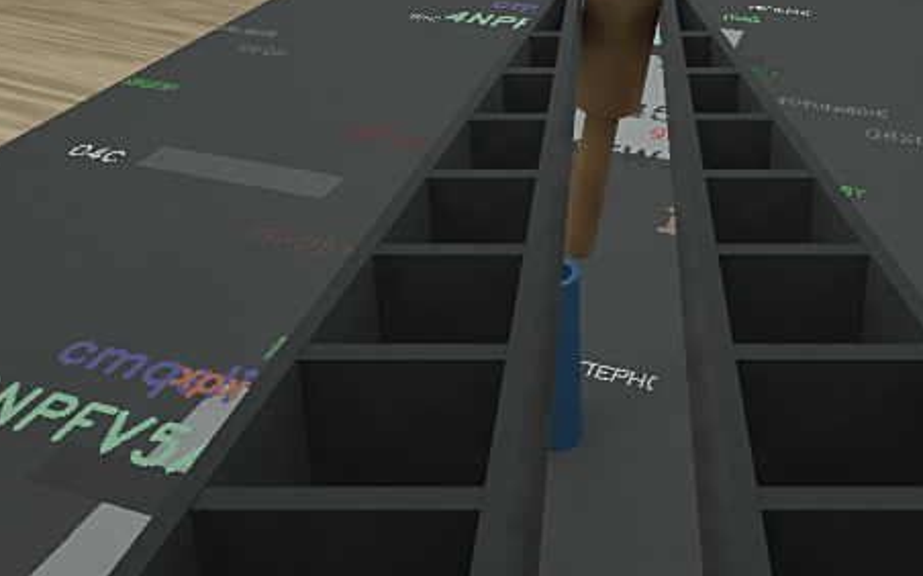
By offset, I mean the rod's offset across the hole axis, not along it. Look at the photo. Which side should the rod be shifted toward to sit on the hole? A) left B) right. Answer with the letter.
A
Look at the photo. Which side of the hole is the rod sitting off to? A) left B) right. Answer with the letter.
B
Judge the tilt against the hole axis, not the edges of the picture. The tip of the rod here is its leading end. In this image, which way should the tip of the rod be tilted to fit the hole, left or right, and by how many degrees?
Right, 8 degrees
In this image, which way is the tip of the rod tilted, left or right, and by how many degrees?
Left, 8 degrees
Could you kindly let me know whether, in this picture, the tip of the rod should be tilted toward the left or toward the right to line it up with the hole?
The tip should be tilted toward the right.
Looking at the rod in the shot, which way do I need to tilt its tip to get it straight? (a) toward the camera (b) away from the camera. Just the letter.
a
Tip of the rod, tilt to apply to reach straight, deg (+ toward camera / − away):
10°
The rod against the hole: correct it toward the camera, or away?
away
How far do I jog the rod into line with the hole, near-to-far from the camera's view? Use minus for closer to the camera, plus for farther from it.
+1.7 mm
